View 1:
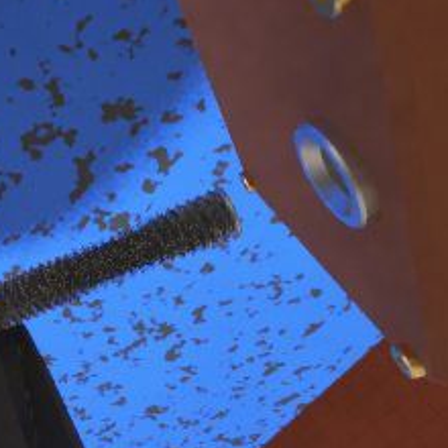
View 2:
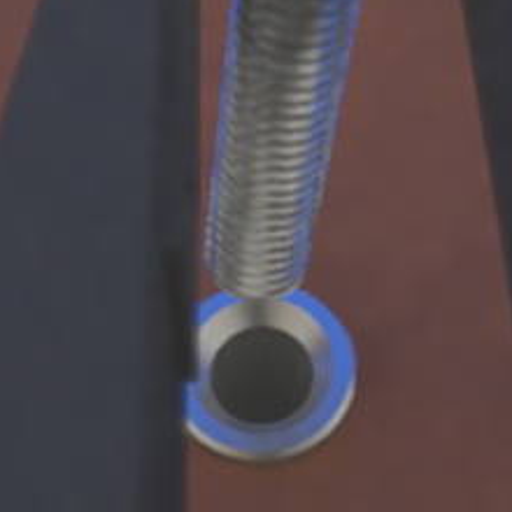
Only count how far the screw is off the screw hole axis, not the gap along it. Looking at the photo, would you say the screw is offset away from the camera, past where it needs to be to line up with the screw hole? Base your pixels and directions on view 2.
Yes
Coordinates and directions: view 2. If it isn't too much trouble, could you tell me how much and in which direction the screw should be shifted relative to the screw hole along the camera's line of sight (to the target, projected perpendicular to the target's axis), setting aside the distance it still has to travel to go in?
2.5 mm toward the camera
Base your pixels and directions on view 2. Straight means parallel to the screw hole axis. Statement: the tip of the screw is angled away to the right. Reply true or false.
false
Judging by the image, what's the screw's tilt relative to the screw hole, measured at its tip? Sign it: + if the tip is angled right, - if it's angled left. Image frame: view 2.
-7°
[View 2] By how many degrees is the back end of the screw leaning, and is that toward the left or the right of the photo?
7°, toward the right.
